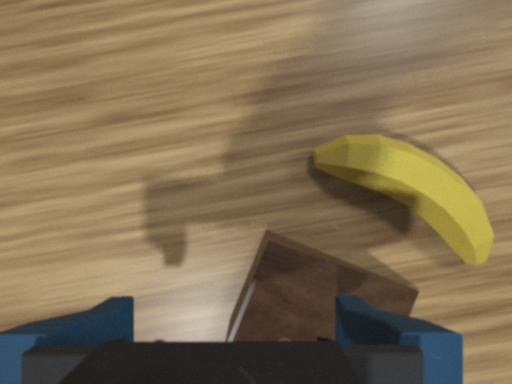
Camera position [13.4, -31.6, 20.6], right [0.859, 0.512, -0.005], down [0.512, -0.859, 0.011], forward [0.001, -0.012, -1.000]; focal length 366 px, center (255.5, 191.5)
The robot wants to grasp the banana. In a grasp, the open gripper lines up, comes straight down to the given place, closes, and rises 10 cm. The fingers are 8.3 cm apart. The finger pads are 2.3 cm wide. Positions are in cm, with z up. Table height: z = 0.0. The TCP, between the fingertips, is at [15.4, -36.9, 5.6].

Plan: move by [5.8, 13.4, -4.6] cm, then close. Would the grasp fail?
Yes
